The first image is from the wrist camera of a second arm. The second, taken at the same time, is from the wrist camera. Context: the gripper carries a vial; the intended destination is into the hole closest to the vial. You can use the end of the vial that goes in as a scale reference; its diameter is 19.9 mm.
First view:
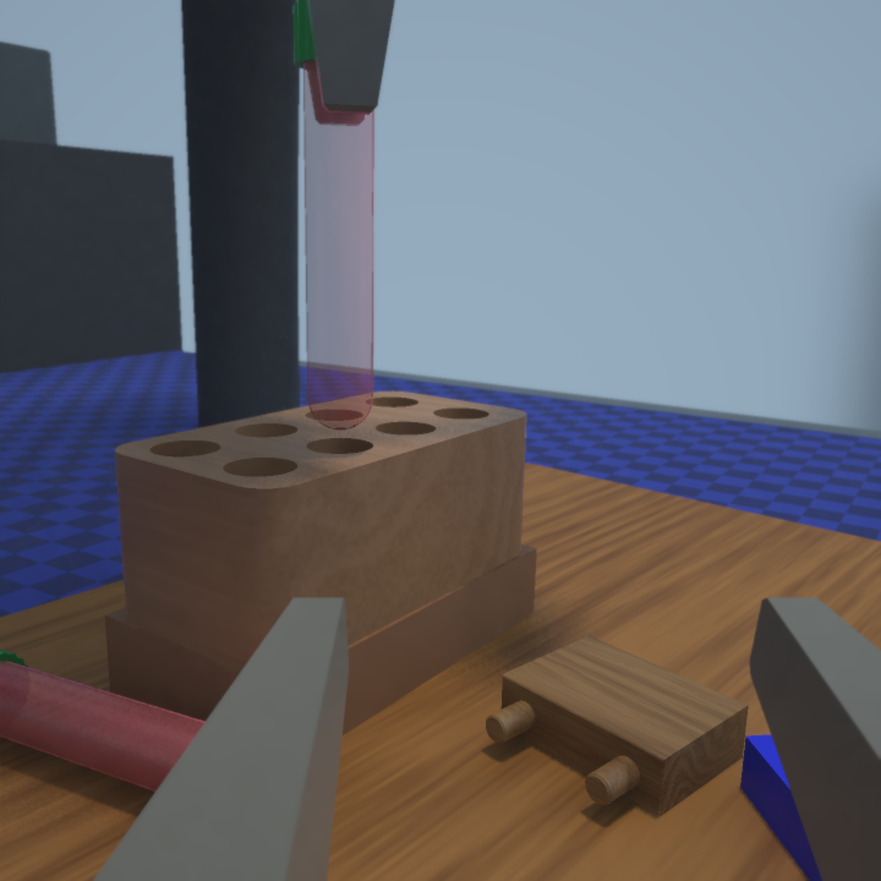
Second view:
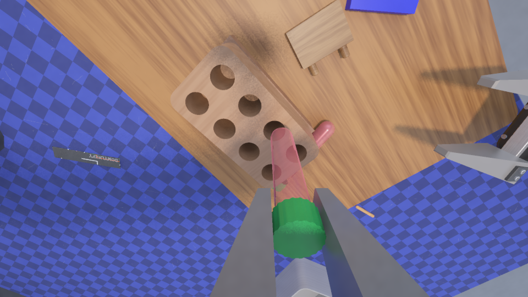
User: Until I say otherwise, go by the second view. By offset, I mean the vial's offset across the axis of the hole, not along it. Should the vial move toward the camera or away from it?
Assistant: toward
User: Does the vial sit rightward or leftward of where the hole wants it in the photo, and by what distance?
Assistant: Rightward, 5.8 mm
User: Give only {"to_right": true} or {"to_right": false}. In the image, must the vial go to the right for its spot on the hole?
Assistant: {"to_right": false}
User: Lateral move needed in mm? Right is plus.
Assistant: -5.8 mm
